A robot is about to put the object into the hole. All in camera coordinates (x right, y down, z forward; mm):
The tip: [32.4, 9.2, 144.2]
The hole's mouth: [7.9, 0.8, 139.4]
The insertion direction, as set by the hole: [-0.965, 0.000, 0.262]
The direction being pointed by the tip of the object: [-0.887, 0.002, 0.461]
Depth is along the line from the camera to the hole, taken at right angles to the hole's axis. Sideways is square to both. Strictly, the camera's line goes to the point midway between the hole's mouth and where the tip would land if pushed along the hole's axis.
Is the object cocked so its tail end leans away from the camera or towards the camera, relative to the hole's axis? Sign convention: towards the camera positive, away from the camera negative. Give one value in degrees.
12
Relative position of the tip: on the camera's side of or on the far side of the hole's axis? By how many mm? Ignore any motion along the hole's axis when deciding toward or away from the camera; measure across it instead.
far side, 11 mm
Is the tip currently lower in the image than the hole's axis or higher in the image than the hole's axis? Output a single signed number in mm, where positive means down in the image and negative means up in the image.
8
